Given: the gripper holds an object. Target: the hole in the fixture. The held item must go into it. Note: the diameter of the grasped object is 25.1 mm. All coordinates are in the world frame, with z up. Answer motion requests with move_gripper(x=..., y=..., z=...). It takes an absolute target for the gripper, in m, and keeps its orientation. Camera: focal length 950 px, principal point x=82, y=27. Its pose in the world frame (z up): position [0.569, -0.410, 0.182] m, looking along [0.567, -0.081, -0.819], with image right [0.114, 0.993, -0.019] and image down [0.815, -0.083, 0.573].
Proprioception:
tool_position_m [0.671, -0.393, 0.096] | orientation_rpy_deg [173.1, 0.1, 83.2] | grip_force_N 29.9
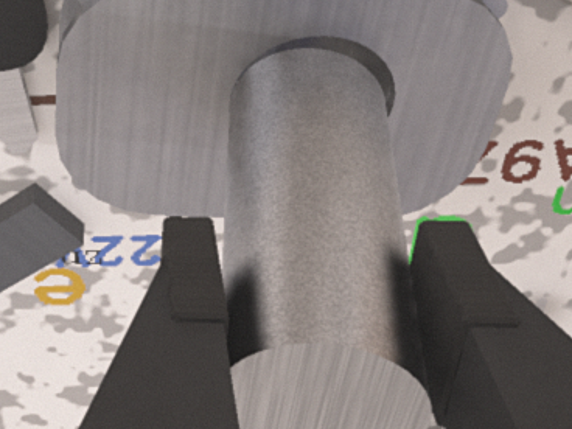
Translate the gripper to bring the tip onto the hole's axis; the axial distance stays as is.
move_gripper(x=0.671, y=-0.392, z=0.096)
